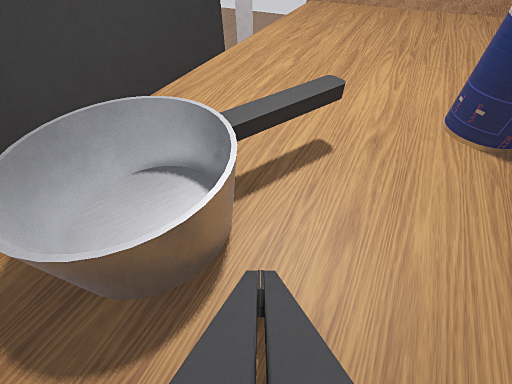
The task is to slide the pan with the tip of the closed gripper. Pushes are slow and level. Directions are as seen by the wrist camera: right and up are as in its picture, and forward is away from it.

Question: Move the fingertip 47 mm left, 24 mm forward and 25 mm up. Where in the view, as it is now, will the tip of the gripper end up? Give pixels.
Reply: (195, 234)

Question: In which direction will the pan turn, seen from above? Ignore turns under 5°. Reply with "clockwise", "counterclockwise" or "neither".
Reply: neither
